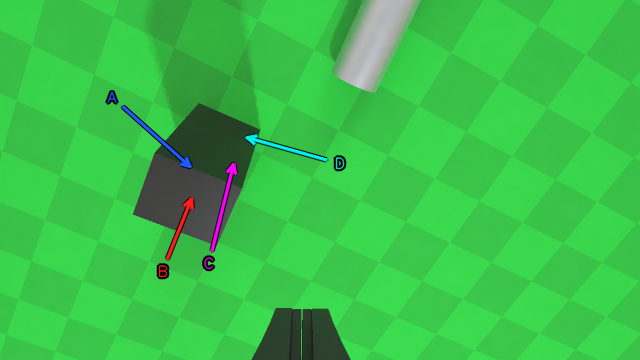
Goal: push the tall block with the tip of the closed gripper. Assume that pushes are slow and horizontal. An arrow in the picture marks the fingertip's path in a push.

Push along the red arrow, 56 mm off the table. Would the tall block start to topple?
Yes.

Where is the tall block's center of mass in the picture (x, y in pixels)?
(206, 165)
